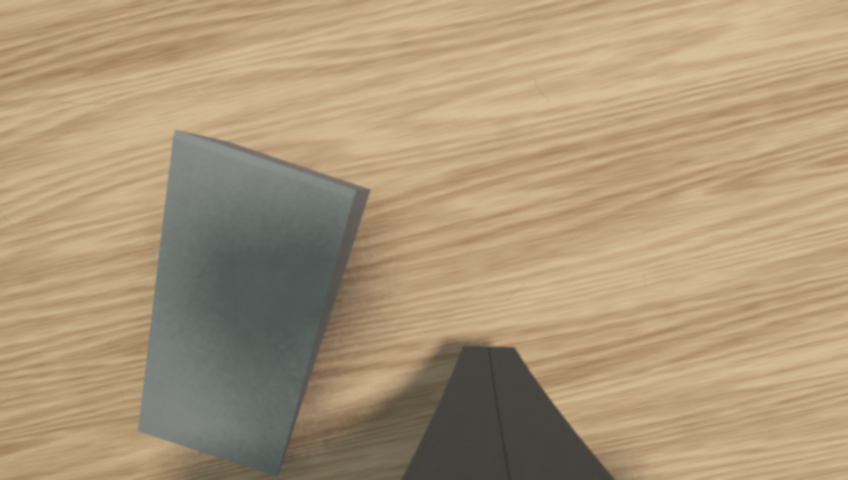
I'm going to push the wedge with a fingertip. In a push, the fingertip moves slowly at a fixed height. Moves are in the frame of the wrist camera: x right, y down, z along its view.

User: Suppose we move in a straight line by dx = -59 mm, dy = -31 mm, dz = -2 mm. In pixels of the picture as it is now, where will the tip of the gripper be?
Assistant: (261, 245)

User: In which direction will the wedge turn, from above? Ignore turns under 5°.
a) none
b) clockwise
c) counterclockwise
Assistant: c

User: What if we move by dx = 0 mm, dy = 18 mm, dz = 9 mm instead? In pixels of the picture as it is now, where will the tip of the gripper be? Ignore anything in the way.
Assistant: (482, 417)

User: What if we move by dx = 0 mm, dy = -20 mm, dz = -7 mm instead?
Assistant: (490, 288)
